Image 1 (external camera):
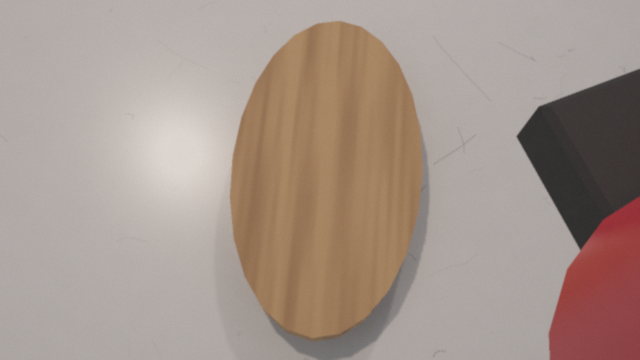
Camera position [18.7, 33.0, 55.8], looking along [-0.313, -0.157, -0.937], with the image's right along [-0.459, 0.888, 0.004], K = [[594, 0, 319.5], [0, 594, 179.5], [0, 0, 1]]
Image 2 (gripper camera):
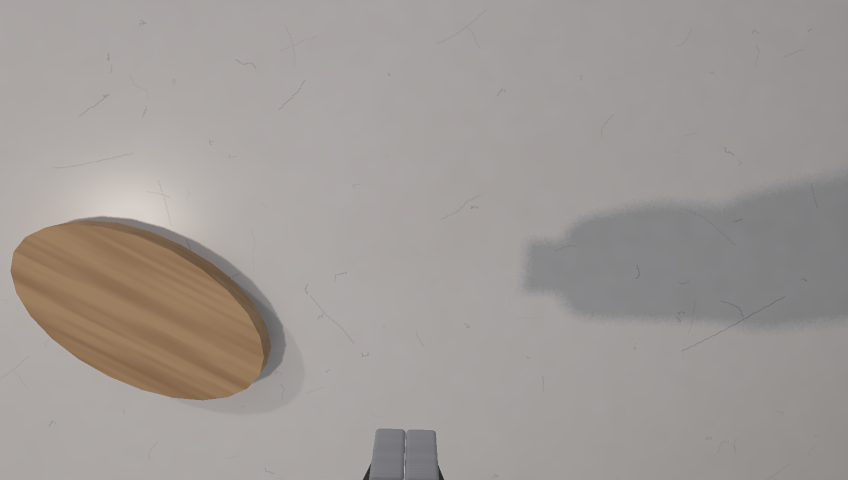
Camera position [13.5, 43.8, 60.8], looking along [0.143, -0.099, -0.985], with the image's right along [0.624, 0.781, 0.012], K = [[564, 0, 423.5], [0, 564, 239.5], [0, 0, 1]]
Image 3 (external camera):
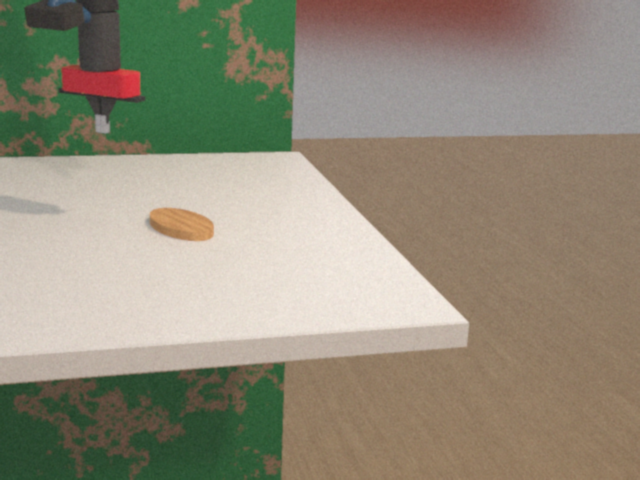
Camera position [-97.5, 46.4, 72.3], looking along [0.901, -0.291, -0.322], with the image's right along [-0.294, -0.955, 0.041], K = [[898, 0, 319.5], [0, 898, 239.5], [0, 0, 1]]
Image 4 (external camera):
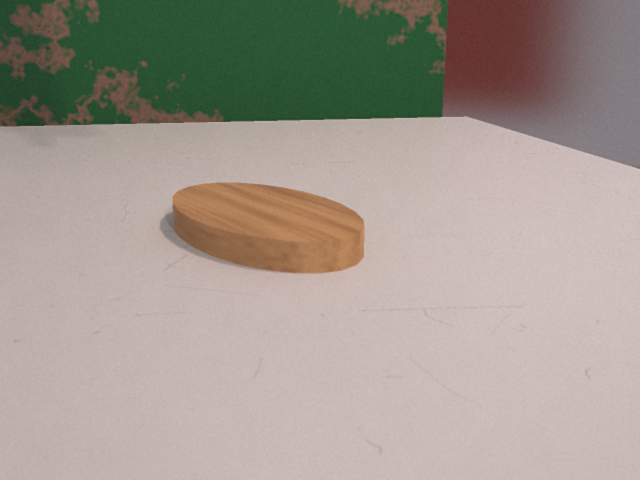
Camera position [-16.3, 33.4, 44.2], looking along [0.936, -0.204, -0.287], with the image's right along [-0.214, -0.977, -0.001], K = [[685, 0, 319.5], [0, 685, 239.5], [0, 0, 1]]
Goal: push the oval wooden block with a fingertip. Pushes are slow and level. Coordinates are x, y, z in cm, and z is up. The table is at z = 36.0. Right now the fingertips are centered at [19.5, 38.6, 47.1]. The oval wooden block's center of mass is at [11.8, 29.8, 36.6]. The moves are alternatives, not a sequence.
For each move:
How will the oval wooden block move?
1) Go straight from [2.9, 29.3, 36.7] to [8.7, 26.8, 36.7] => It slides, and turns counterclockwise by about 20° (seen from above).
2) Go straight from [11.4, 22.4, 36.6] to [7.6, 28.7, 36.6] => It slides, and turns clockwise by about 30° (seen from above).
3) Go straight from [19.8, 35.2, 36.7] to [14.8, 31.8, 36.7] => It slides along with almost no turn.
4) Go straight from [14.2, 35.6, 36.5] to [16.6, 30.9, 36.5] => It slides, and turns clockwise by about 30° (seen from above).
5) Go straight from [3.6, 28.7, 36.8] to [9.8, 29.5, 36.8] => It slides along with almost no turn.
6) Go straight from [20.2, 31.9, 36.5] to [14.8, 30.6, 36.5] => It slides along with almost no turn.
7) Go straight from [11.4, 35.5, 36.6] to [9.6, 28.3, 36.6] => It slides, and turns counterclockwise by about 40° (seen from above).
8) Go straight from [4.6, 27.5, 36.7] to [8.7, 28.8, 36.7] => It slides along with almost no turn.
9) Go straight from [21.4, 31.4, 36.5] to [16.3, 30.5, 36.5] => It slides along with almost no turn.
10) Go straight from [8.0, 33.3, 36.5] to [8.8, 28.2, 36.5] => It slides, and turns counterclockwise by about 30° (seen from above).
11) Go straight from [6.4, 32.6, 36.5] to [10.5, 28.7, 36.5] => It slides, and turns counterclockwise by about 25° (seen from above).
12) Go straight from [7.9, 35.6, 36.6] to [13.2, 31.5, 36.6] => It slides, and turns clockwise by about 25° (seen from above).
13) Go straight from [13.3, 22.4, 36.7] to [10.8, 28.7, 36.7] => It slides, and turns clockwise by about 15° (seen from above).
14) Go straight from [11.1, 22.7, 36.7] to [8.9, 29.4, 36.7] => It slides, and turns clockwise by about 35° (seen from above).
